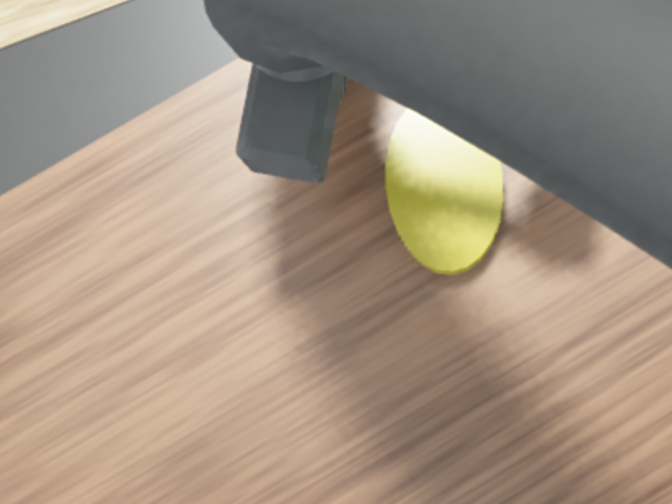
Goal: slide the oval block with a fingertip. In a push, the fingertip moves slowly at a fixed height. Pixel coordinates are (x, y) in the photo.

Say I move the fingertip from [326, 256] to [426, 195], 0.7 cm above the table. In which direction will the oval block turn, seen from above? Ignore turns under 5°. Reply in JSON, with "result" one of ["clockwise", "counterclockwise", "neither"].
{"result": "neither"}
